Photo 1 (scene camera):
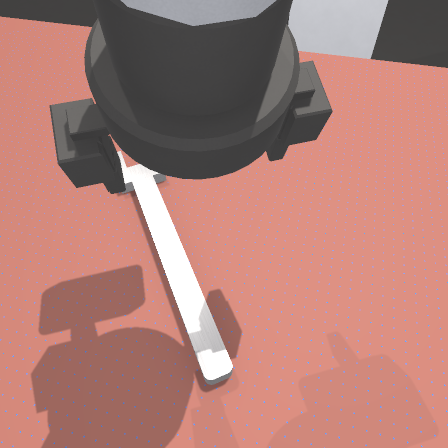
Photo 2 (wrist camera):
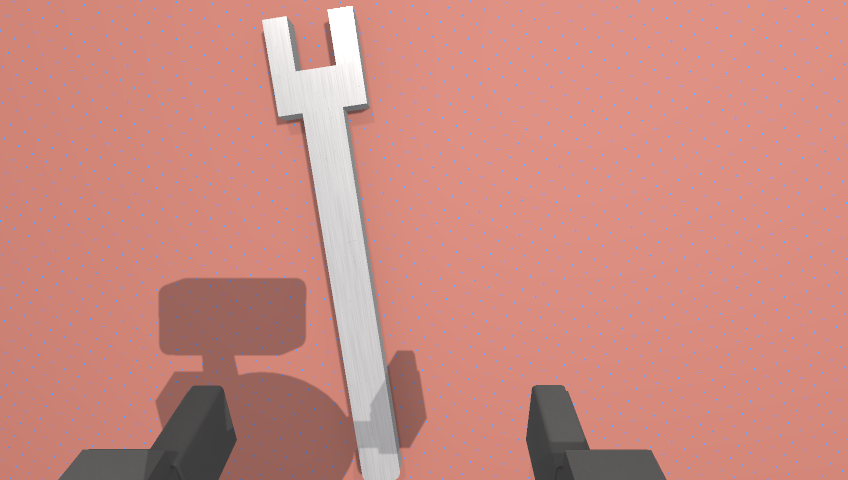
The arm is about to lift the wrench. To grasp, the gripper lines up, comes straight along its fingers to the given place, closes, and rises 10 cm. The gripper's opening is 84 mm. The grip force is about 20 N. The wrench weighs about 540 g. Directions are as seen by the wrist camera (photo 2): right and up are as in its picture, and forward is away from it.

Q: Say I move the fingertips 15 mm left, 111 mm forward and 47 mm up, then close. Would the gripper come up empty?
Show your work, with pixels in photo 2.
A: Open fingertips: (291, 245) and (450, 244)
Their height above the table: 5 mm
Way in: clear.
The fingers overlap it by 10 mm from their tips.
Width at the pads: 22 mm
Once gripped, the pads press on it about 5° from head-on.
Weight: about 540 g
Center of mass: (345, 235)
The pads can hold that.
Answer: No.

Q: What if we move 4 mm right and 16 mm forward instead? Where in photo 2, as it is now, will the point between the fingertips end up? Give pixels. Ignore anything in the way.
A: (397, 393)

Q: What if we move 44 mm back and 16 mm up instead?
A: (355, 417)

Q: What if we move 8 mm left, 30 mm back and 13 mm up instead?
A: (328, 406)
